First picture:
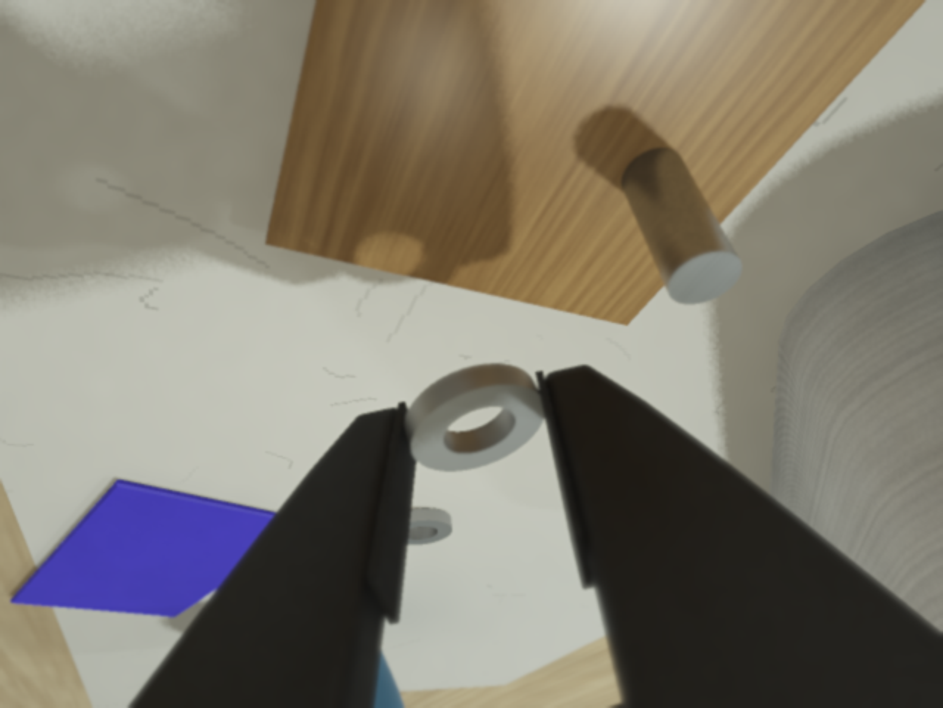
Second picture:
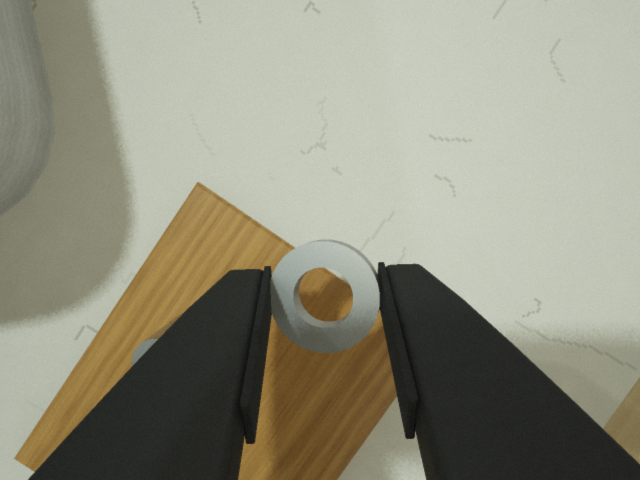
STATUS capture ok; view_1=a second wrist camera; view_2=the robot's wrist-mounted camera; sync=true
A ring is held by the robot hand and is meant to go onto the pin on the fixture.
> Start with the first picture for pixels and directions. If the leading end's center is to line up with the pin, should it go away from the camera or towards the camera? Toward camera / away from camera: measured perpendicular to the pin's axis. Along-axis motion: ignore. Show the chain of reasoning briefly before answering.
The first picture: leading end at (471, 408), pin at (704, 279)
The second picture: leading end at (327, 293), pin at (155, 362)
Let g be the gap along the axis, d the offset away from the first picture's camera, and s the offset to the right in the first picture
s ≈ -33.6 mm
In the first picture it looks 2.3 mm out along the axis: 0.79 g + 0.59 d + 0.17 s = 2.3
In the second picture it looks -28.2 mm out along the axis: 0.44 g - 0.53 d + 0.73 s = -28.2
Solving: g = 3.1 mm, d = 9.5 mm
Answer: towards

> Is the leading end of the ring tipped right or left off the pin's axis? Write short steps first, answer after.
Leading end at (471, 408)
10 mm back along its center line: (493, 467)
If it were straight, that would be at (479, 472)
The difference has a component of 14.7 px right
At about 7.46 px/mm, that's 14.7 / 7.46 = 2.0 mm
Its rear end leans asin(2.0 / 10) = 12° that way, so its leading end points left
Answer: left

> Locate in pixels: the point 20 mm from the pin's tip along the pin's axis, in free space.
(774, 418)

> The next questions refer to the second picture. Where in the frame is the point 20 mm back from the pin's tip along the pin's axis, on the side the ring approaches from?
(106, 407)

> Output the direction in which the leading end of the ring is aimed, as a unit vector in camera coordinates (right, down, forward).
[0.20, -0.08, 0.98]

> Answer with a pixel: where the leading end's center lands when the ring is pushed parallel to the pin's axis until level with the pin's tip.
(327, 290)

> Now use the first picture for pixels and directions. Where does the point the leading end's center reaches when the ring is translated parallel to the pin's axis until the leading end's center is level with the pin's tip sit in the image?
(468, 391)

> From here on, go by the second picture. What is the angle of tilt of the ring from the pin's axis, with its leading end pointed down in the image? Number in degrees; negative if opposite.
-1
